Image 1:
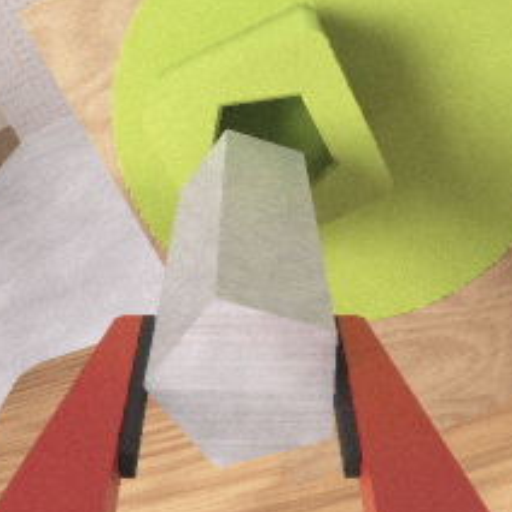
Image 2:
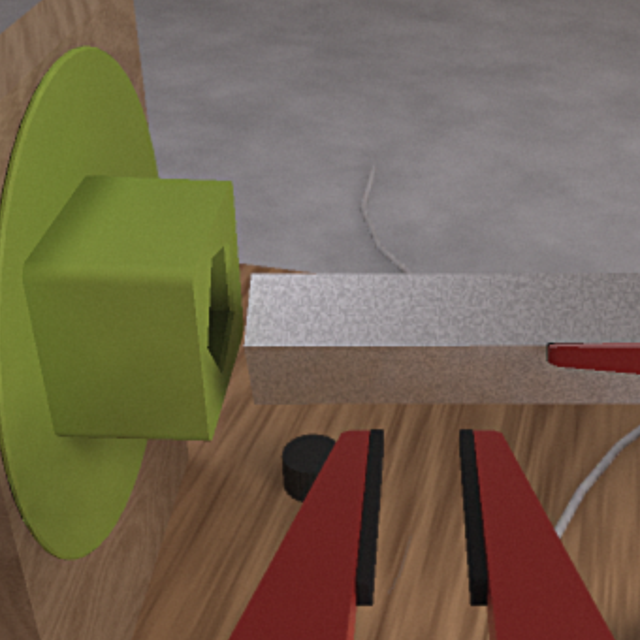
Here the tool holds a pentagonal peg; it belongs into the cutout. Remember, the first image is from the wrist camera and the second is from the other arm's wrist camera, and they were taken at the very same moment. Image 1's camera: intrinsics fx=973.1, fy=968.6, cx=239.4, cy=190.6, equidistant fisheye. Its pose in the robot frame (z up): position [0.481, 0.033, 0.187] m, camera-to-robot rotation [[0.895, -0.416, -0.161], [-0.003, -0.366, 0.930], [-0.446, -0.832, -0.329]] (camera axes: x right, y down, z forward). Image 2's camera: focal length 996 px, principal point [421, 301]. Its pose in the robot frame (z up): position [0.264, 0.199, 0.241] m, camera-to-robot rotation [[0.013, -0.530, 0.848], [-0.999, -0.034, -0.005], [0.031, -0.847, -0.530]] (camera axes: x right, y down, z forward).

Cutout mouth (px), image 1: [269, 152]
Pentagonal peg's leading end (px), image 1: [247, 190]
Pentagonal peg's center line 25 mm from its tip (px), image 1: [248, 232]
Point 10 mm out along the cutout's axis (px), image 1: [270, 167]
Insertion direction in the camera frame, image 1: [0.00, -0.37, 0.93]
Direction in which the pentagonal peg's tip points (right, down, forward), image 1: [0.01, -0.33, 0.94]
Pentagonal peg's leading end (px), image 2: [256, 336]
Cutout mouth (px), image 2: [221, 307]
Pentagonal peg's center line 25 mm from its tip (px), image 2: [368, 336]
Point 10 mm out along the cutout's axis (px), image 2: [265, 308]
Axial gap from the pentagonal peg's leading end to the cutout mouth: 9 mm
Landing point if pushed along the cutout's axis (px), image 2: [216, 335]
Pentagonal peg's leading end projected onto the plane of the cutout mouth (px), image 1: [247, 176]

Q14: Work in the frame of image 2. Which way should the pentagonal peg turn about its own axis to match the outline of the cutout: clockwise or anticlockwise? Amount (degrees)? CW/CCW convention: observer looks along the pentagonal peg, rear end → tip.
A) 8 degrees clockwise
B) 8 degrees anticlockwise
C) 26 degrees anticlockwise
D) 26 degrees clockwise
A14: C

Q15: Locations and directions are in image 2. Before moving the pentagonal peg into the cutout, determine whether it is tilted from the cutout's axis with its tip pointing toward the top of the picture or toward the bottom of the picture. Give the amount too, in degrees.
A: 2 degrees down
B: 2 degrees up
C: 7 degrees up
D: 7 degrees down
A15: A

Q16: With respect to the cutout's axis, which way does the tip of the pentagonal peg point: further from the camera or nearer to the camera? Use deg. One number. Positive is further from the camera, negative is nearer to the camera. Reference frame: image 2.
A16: 1

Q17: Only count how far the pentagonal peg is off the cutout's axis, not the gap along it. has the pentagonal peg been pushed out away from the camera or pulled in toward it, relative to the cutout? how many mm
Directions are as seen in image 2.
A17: pulled in toward the camera, 4 mm

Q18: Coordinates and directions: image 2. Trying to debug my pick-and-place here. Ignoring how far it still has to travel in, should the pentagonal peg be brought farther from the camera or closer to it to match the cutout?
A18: Farther
